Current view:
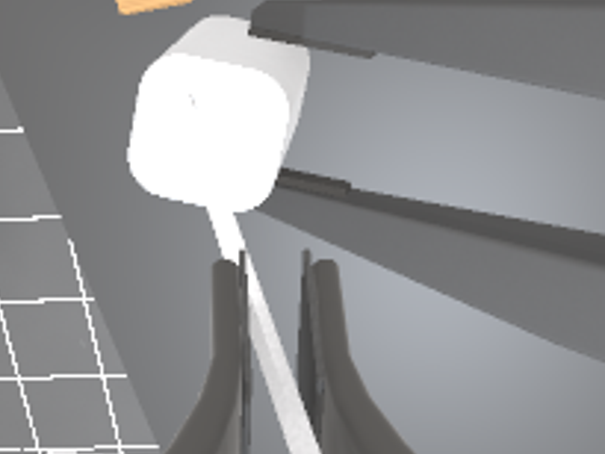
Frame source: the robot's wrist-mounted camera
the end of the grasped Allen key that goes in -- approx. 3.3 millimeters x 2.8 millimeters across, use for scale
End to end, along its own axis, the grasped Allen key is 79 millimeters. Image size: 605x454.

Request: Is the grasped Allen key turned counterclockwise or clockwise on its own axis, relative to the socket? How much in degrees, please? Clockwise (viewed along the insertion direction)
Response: Hard to tell from this view: somewhere between 26.0° clockwise and 6.0° counterclockwise. I'd look again from closer, or from another side.

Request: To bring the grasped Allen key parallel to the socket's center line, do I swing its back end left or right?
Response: left

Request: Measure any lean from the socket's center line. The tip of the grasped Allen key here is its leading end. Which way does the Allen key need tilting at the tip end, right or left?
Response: Right

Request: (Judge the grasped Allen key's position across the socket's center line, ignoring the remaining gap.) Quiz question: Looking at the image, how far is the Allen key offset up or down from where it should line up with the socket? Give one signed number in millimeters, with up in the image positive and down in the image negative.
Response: +1.4 mm

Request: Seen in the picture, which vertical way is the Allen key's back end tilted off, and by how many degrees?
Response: Down, 18.4°

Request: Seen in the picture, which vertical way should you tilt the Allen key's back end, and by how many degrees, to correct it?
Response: Up, 18.4°
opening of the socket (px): [183, 104]
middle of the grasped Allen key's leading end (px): [180, 100]
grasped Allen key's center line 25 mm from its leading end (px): [214, 196]
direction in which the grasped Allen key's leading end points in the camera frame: [-0.18, -0.62, 0.76]
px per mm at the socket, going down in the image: 6.9
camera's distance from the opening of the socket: 19.9 cm
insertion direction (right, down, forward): [0.15, -0.34, 0.93]
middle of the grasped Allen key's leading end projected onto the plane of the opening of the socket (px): [185, 95]
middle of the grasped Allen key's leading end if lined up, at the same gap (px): [179, 109]
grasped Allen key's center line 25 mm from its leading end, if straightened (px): [148, 137]
